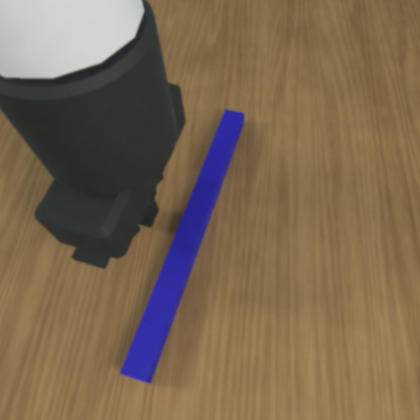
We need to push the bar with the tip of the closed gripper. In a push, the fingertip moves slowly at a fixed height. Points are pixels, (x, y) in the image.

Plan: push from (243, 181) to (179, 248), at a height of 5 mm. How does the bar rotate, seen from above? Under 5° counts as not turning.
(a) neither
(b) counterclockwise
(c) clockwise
a
